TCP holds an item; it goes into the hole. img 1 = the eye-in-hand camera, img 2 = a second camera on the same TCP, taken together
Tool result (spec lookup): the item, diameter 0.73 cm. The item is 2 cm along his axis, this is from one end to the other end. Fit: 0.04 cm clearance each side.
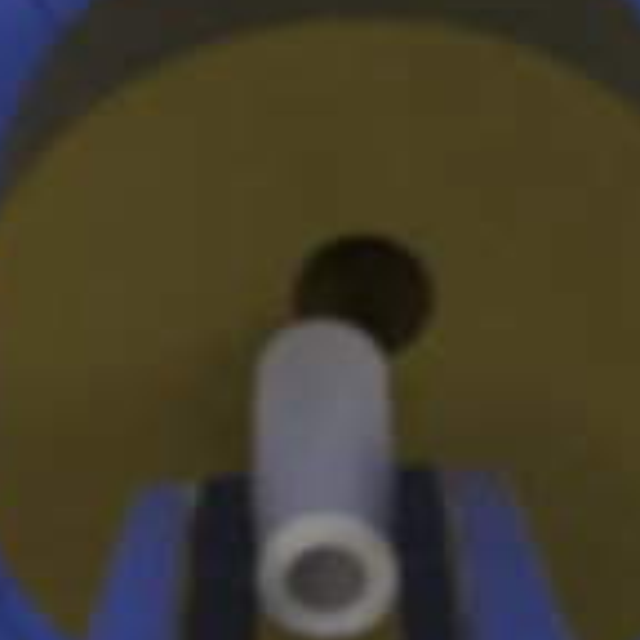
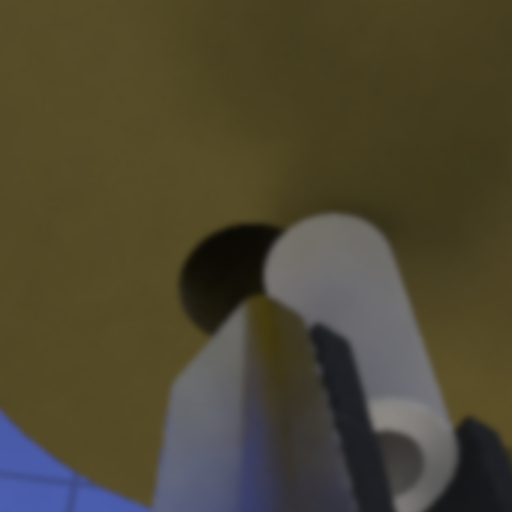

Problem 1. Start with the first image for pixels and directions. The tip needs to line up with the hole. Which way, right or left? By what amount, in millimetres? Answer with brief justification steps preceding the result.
Tip at (321, 378), hole at (363, 298)
Gap along the axis ≈ 1.8 mm
Pushed straight in, it lands at (321, 362)
Its miss has a component of 42.3 px left
Scale that way ≈ 17.64 px/mm
Offset = 42.3 / 17.64 = 2.4 mm
Answer: 2.4 mm right
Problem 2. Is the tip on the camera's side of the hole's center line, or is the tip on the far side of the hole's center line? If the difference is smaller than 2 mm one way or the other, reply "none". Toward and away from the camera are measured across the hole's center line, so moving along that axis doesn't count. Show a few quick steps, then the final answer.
The first image: tip at (321, 378), hole at (363, 298)
The second image: tip at (329, 272), hole at (248, 284)
Let g be the gap along the axis, d the offset away from the first image's camera, and s the offset to the right in the first image
s ≈ -2.4 mm
In the first image it looks 4.4 mm out along the axis: 0.46 g + 0.89 d + 0.02 s = 4.4
In the second image it looks 0.1 mm out along the axis: 0.48 g - 0.57 d - 0.67 s = 0.1
Solving: g = 1.7 mm, d = 4.1 mm
Answer: far side
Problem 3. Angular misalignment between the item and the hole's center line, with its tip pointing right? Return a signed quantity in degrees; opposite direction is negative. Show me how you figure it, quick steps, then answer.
Tip at (321, 378)
20 mm back along its center line: (326, 576)
If it were straight, that would be at (322, 575)
The difference has a component of 4.0 px right
At about 20.1 px/mm, that's 4.0 / 20.1 = 0.2 mm
Its back end leans asin(0.2 / 20) = 1° that way, so its tip points left
Answer: -1
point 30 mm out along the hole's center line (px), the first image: (373, 599)
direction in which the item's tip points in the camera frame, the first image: [-0.20, -0.49, 0.85]
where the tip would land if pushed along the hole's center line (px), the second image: (325, 257)
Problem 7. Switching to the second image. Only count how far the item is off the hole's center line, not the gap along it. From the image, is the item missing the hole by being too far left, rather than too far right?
No
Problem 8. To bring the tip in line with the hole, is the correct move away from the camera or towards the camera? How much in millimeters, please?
0.6 mm away
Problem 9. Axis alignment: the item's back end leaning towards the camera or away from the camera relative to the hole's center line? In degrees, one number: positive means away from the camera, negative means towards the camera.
-1
